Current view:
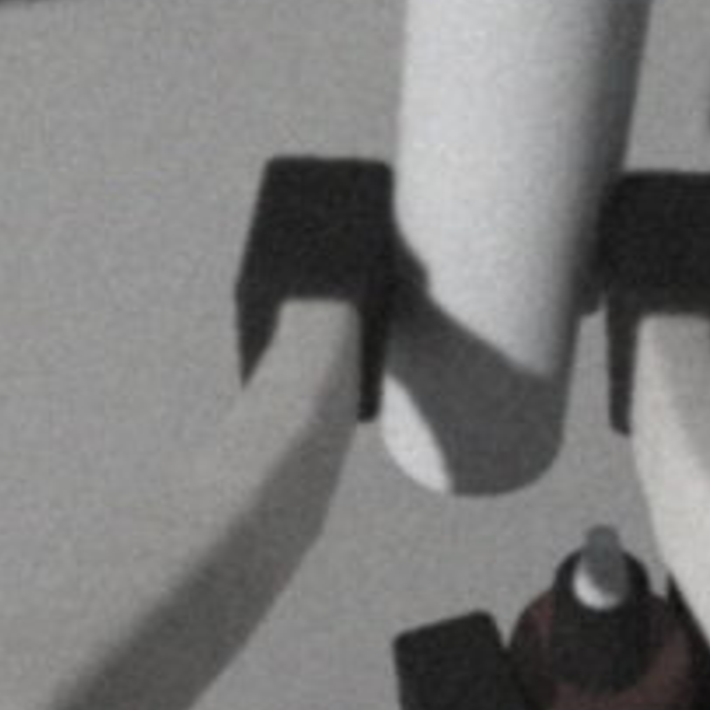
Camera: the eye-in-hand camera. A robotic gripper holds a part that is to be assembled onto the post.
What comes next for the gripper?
Tilt the part's rear end 7° left and 2° to the near side, pivoting on its leading end. Move the part 10.2 mm right. Then slide it straight on.
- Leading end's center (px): (472, 430)
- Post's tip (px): (602, 537)
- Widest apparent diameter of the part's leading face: 180 px
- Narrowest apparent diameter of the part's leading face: 132 px
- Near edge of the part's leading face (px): (472, 499)
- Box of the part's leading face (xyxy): [383, 366, 561, 499]
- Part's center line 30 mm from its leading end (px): (505, 124)
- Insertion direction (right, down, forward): [0.07, 0.75, 0.66]
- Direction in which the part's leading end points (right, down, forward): [-0.05, 0.77, 0.64]
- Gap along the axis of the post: 13.8 mm
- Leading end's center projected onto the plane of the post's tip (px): (479, 539)
